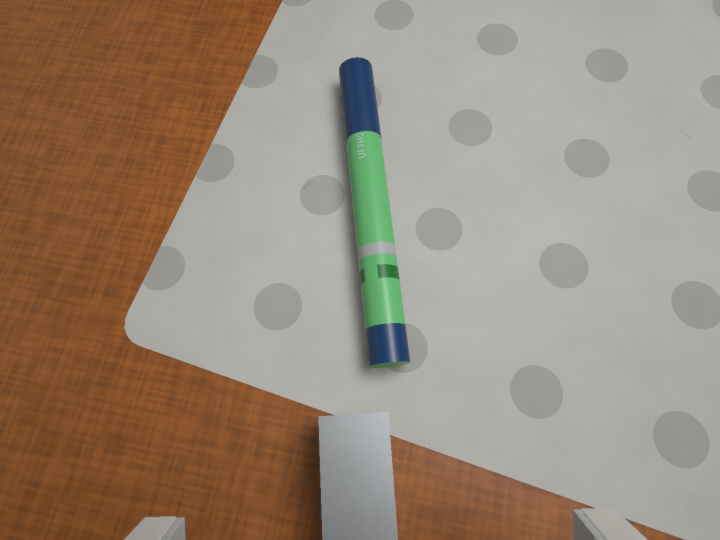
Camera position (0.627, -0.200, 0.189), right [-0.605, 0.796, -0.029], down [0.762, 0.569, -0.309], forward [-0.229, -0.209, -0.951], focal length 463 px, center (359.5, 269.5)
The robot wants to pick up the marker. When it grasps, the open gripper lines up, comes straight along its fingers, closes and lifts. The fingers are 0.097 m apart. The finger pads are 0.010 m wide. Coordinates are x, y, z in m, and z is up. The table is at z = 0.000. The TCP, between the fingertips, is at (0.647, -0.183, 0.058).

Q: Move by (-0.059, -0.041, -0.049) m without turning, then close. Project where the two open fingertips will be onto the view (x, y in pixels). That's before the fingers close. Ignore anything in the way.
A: (261, 305) and (504, 298)

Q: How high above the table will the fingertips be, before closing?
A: 0.009 m

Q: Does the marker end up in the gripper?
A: Yes
